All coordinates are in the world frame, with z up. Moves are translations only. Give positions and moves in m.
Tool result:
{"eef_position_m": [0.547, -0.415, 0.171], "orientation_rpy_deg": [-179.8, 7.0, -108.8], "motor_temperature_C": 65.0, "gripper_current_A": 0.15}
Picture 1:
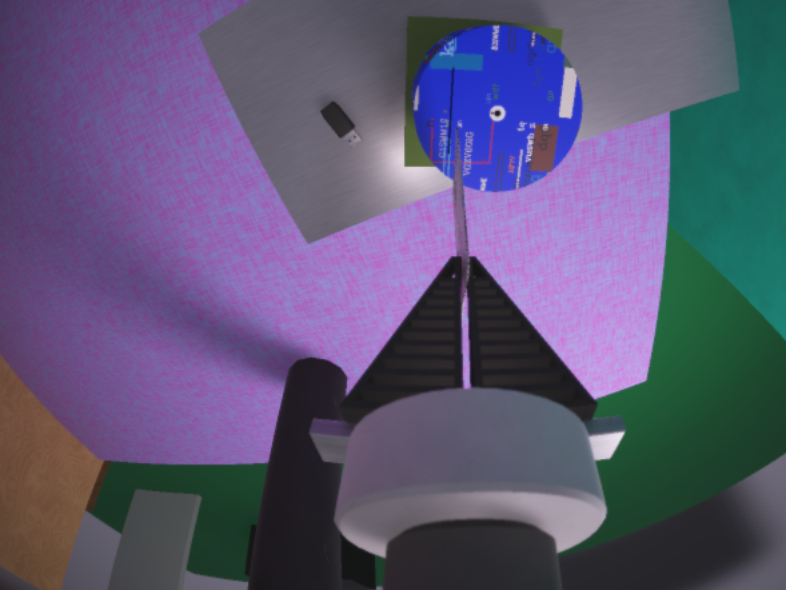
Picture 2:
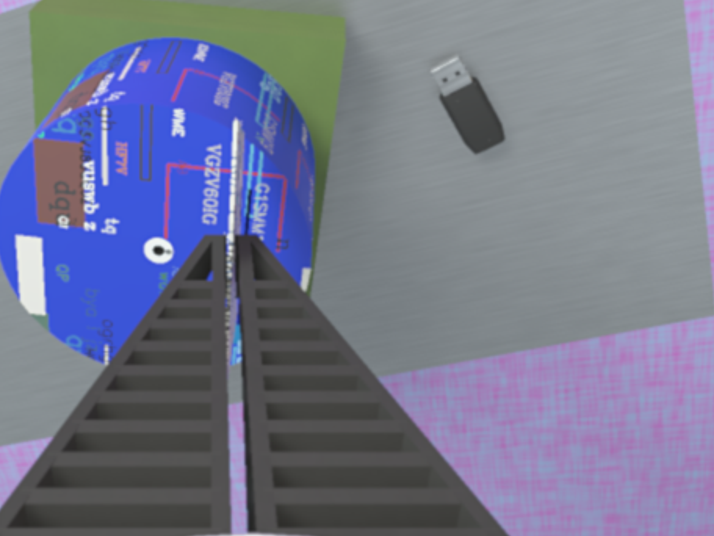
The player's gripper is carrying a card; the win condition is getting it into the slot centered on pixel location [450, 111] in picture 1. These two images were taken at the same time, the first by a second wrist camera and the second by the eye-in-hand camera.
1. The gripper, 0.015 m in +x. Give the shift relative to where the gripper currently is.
[0.015, 0.000, 0.000]
